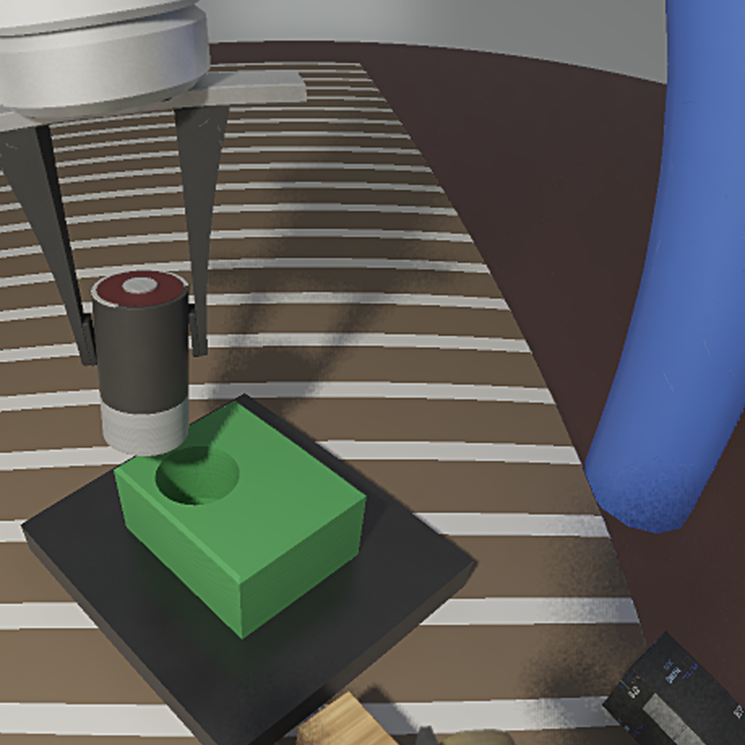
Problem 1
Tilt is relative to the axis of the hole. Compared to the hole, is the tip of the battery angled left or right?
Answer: Left.

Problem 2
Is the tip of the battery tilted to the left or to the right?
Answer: The tip is tilted to the left.

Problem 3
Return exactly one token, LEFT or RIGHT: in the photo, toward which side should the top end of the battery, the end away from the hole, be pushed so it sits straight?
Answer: LEFT

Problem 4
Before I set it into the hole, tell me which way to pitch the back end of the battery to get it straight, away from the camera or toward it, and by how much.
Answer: Toward the camera by 5°

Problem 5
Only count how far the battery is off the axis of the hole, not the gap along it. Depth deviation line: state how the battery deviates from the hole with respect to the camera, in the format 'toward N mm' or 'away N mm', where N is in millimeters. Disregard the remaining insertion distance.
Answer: away 6.0 mm

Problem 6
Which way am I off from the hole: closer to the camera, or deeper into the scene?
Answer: Deeper into the scene.

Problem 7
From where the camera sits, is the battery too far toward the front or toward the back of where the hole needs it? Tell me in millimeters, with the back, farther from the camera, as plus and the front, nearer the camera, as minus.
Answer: +6.0 mm

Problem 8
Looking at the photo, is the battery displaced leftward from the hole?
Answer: Yes
